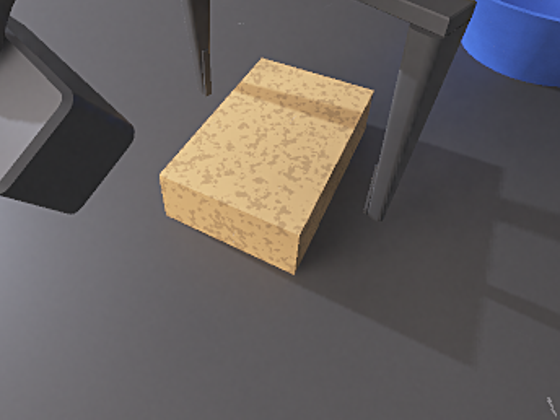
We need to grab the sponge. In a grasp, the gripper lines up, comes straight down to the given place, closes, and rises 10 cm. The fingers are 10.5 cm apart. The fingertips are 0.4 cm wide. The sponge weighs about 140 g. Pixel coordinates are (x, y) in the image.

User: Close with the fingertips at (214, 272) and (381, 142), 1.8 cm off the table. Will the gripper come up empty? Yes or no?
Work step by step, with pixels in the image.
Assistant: Way in: clear.
The fingers overlap it by 1.0 cm from their tips.
They meet a corner or a slope.
That's too steep for friction to hold.
Answer: Yes
